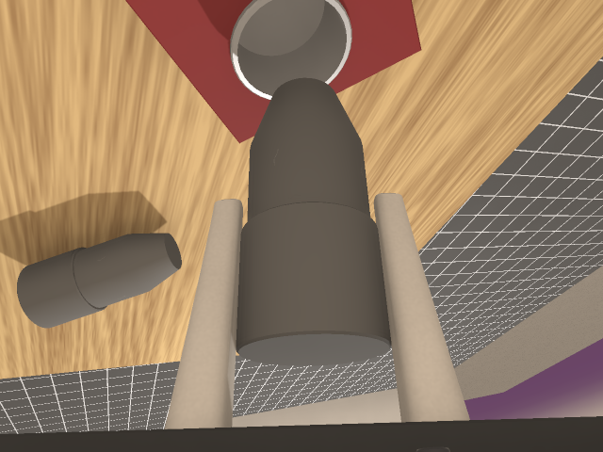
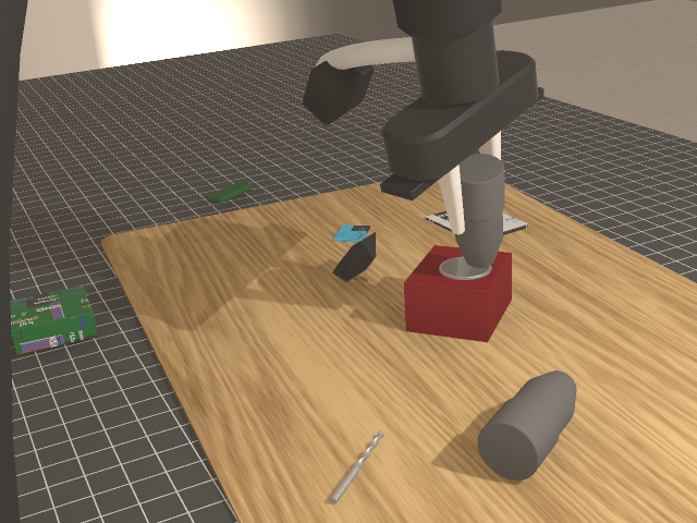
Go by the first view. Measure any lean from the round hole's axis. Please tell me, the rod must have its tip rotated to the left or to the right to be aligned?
To the left.
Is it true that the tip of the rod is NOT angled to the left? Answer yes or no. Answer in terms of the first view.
yes
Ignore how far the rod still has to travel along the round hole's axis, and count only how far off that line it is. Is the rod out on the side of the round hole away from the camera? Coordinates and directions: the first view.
Yes
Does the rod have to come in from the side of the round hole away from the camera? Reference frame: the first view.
Yes
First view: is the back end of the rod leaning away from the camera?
yes
